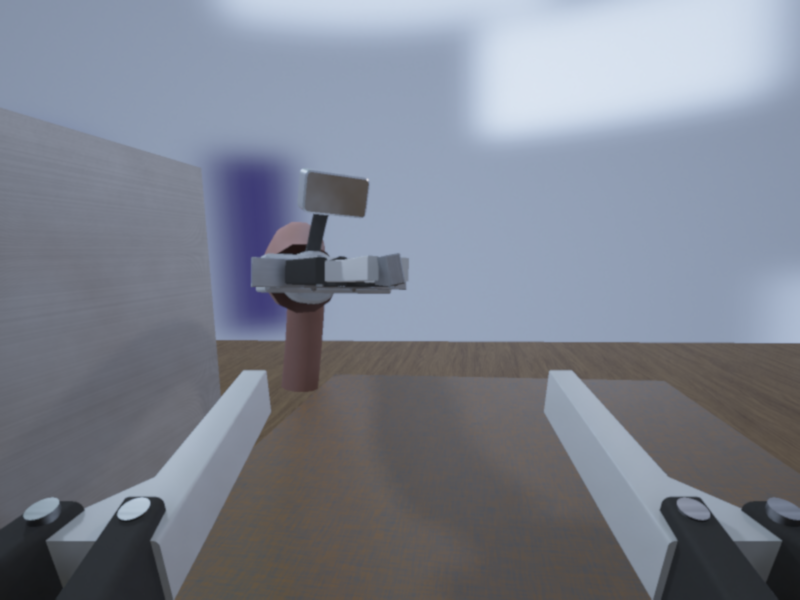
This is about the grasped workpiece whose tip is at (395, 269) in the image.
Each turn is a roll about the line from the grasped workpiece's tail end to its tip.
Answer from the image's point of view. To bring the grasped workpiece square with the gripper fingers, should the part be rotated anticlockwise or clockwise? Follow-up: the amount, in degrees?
clockwise, 13 deg
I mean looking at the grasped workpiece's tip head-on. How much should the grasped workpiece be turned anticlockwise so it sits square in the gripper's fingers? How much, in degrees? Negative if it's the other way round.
-13
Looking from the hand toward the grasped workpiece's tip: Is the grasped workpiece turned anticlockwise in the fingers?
no
